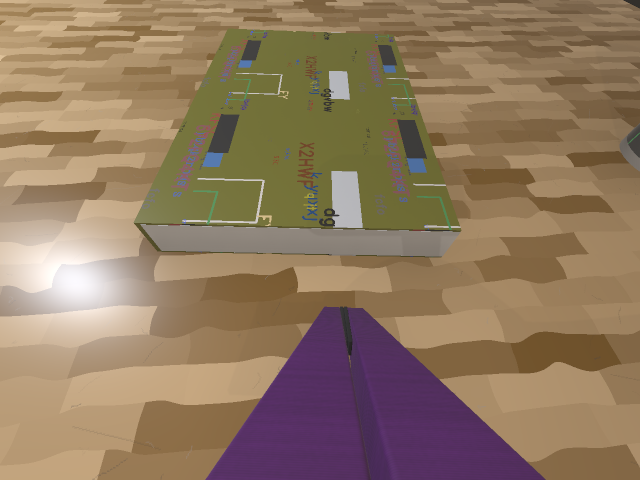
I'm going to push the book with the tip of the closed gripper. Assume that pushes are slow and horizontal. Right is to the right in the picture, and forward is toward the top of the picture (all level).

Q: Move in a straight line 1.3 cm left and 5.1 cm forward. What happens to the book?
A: It slides along with almost no turn.
